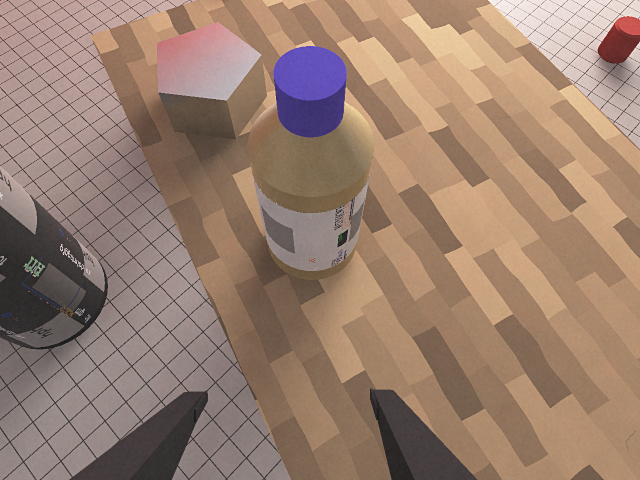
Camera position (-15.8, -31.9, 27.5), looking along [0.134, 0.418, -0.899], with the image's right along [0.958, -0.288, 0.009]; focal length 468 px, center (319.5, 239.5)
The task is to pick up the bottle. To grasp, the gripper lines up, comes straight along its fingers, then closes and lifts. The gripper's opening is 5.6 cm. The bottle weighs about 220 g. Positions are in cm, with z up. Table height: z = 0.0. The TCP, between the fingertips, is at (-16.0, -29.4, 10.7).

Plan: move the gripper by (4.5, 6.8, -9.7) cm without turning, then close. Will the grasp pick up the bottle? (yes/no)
no

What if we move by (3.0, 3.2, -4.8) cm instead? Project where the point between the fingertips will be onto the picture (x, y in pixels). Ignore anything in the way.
(338, 322)
